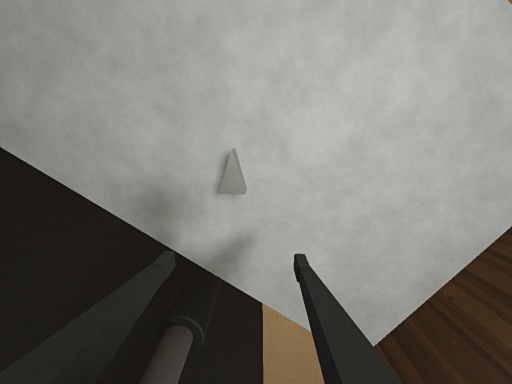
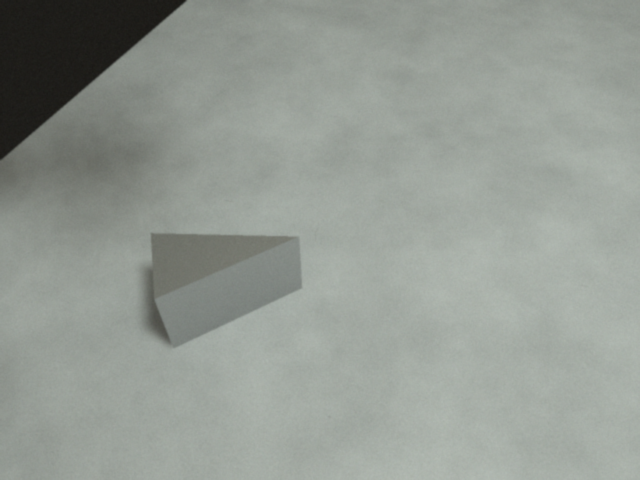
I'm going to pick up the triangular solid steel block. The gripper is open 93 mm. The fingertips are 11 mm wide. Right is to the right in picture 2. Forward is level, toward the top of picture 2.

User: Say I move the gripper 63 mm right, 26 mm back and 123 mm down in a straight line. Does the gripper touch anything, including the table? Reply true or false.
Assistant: true
